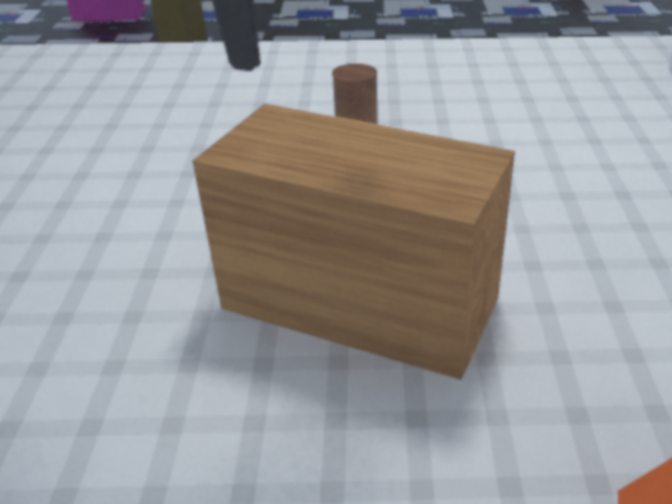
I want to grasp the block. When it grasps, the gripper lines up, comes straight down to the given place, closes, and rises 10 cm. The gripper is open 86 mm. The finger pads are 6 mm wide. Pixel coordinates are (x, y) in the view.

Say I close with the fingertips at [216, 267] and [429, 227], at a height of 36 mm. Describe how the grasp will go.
A finger hits the block on the way in.
